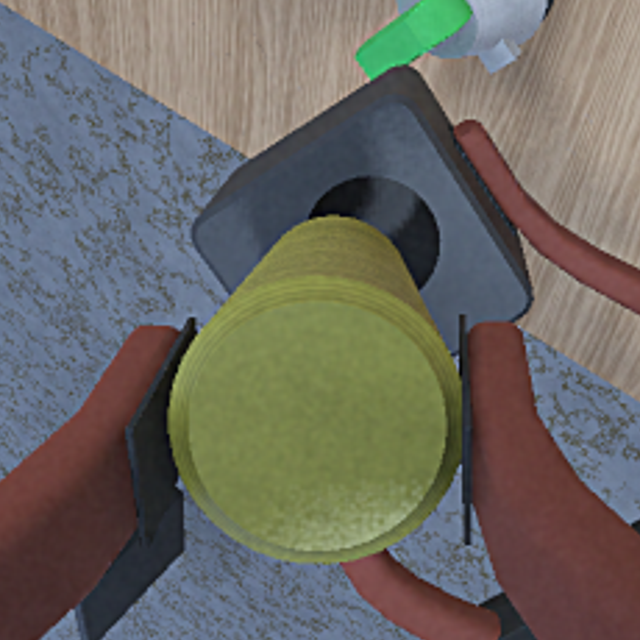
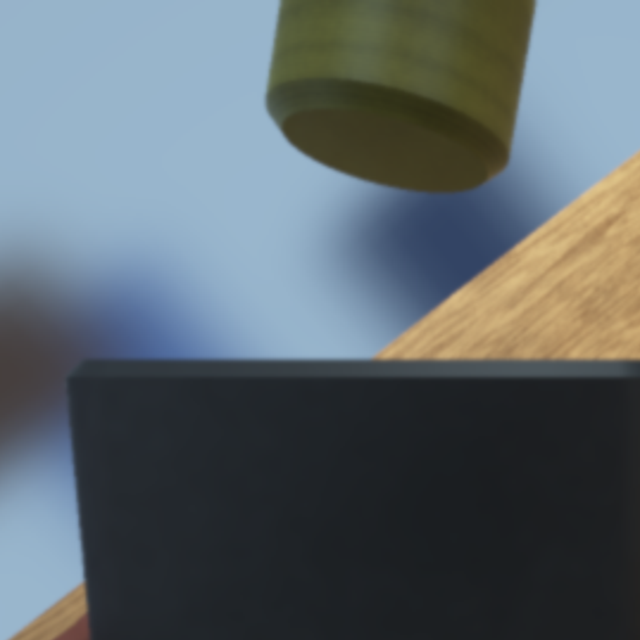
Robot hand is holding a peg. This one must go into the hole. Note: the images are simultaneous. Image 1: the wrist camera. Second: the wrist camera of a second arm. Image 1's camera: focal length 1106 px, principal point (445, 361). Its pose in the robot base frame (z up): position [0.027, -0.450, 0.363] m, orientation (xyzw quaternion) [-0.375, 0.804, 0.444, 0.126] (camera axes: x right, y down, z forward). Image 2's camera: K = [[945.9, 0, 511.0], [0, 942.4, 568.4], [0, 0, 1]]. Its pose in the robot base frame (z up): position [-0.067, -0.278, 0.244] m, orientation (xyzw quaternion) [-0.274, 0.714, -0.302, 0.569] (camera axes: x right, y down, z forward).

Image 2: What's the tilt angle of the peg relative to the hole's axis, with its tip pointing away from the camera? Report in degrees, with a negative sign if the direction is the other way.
-6

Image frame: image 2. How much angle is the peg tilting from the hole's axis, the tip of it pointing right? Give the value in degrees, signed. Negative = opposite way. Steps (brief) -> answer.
Tip at (386, 155)
10 mm back along its center line: (403, 47)
If it were straight, that would be at (383, 39)
The difference has a component of 20.2 px right
At about 10.83 px/mm, that's 20.2 / 10.83 = 1.9 mm
Its tail end leans asin(1.9 / 10) = 11° that way, so its tip points left
Answer: -11
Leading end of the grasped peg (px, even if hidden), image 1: (335, 289)
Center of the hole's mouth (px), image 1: (372, 243)
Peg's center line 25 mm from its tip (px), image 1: (332, 311)
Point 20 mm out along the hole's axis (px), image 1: (364, 279)
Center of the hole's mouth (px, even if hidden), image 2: (442, 362)
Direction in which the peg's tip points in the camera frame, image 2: [-0.17, 0.98, 0.07]
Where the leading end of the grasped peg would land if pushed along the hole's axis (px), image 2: (391, 362)
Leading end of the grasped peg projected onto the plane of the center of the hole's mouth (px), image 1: (344, 254)

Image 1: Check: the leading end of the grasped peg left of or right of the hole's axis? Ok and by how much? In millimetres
4.1 mm left

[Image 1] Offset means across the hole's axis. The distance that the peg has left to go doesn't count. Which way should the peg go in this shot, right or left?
It should go right.

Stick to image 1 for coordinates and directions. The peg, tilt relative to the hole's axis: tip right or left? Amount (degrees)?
1° left
